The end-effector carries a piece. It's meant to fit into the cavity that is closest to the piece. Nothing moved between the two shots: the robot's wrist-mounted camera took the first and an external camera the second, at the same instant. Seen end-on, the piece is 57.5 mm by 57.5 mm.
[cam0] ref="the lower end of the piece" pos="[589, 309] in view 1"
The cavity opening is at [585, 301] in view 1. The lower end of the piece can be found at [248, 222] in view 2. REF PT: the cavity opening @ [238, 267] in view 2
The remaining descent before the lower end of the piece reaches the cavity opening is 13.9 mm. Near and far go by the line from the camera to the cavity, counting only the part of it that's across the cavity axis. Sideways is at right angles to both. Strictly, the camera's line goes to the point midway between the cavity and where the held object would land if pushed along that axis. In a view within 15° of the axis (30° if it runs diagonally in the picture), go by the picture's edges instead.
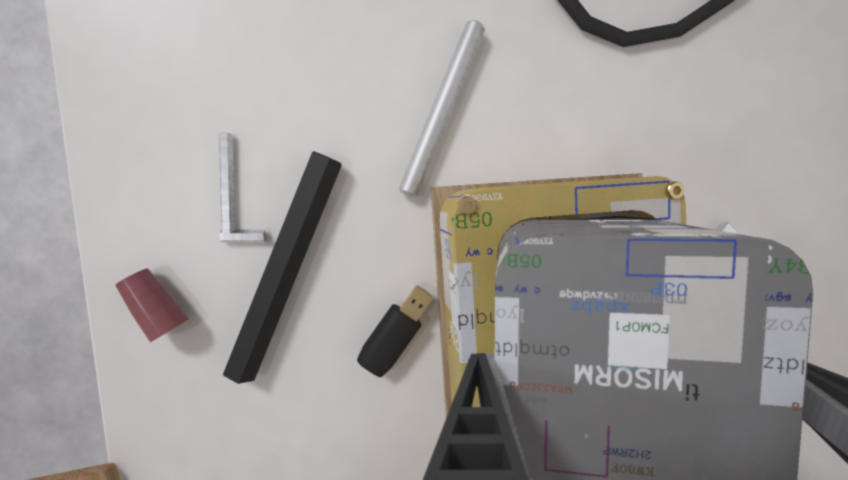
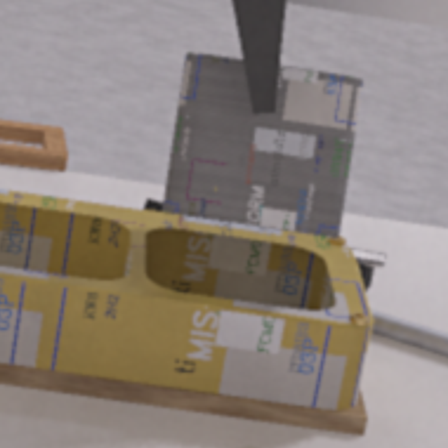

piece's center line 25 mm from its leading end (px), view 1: [608, 335]
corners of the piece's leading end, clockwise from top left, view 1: [498, 219], [694, 219], [683, 403], [497, 388]
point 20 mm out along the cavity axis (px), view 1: [616, 316]
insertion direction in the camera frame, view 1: [-0.10, -0.09, 0.99]
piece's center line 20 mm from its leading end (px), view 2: [257, 162]
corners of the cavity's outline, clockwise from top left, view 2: [144, 223], [323, 249], [340, 315], [145, 287]
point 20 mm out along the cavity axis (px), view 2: [248, 210]
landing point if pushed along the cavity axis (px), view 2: [241, 262]
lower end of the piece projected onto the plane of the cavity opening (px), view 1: [570, 299]

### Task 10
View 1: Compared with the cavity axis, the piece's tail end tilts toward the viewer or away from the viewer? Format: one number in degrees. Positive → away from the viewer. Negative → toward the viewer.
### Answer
-15

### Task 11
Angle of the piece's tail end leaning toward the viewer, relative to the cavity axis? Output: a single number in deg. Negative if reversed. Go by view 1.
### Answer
15

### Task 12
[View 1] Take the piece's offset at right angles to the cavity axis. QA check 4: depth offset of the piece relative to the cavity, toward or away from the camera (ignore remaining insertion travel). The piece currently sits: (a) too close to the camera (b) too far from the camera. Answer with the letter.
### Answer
a

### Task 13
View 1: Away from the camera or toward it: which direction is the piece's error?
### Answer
Toward the camera.

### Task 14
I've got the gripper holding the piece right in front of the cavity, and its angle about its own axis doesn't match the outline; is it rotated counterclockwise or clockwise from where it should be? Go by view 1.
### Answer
It's rotated 3° clockwise from where it should be.

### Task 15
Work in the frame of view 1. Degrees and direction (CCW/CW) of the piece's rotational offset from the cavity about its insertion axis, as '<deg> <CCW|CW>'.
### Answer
3 CW

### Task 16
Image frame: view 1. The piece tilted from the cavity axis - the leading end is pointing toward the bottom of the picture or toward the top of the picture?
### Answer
up

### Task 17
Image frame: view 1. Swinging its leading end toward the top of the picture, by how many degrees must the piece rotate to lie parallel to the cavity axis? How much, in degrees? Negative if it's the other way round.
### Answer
-8

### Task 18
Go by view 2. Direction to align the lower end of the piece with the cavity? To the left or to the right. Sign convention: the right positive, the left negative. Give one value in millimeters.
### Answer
-0.6

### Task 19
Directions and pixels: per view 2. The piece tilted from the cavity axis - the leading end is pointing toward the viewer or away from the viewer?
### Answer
toward

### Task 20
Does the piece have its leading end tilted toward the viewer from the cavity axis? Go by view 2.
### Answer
yes
